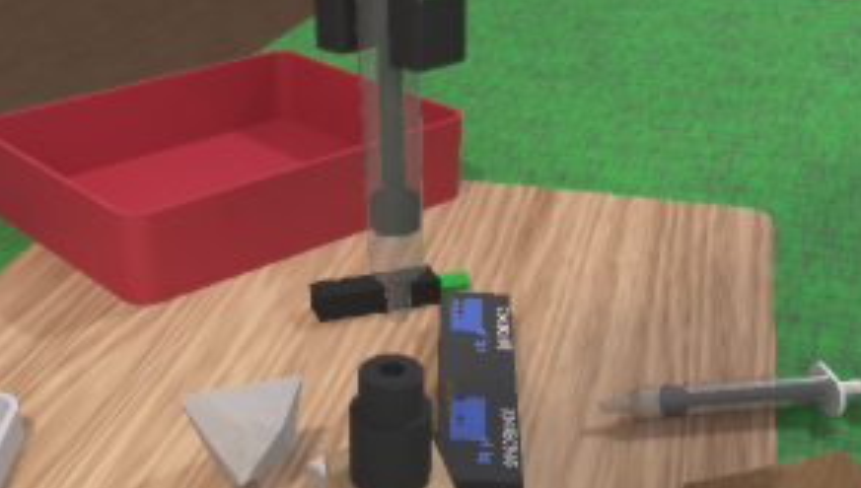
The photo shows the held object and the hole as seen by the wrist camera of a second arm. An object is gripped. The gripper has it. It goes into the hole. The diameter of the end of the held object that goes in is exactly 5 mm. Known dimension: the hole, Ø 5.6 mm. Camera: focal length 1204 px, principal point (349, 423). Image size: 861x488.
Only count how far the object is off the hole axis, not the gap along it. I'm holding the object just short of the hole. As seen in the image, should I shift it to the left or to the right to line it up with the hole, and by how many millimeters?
To the left, 1 mm

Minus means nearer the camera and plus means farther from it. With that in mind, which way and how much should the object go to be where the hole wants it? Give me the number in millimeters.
-2 mm

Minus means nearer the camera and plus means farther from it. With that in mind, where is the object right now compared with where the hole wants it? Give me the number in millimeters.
+2 mm

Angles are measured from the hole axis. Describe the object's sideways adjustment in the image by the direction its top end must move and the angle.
Right, 3°
